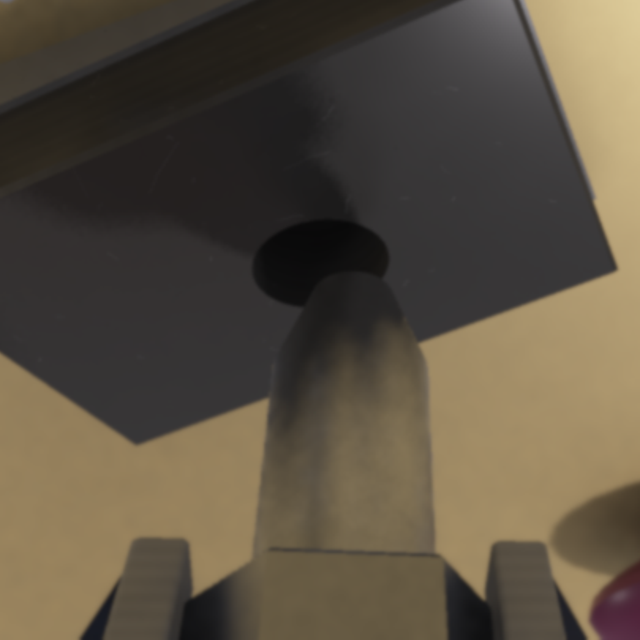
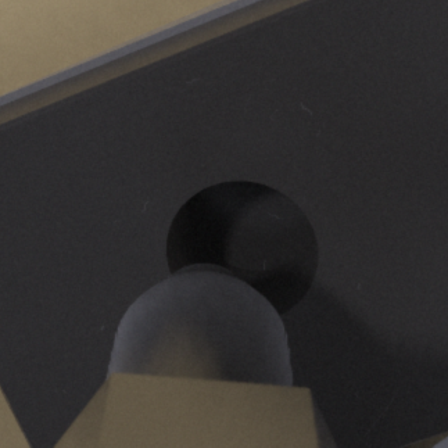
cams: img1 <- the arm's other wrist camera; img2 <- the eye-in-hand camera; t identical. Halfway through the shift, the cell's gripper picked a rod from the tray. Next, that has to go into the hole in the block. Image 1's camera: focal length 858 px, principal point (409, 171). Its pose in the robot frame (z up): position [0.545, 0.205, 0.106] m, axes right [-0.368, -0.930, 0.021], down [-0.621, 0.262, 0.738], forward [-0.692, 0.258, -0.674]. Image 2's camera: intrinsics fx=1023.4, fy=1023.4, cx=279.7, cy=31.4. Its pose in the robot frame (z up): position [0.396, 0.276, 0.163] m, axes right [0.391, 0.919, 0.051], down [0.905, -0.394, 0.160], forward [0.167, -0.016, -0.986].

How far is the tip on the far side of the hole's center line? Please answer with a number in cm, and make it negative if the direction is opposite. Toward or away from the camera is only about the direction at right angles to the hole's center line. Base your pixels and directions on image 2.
0.4

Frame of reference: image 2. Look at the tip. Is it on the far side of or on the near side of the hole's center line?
Far side

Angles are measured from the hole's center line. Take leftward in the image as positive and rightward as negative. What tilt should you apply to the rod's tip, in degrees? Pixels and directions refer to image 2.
-7.4°

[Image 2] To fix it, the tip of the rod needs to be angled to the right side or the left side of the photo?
It needs to be angled to the right side.
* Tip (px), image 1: (353, 296)
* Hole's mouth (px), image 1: (321, 265)
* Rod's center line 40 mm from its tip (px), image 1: (343, 575)
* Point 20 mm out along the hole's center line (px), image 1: (332, 374)
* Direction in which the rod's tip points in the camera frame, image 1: [-0.02, -0.70, 0.72]
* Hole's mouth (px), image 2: (241, 253)
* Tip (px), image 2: (203, 304)
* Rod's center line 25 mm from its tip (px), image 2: (198, 412)
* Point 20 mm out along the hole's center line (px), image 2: (222, 322)
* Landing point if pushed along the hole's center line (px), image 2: (213, 273)
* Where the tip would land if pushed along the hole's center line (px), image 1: (346, 249)
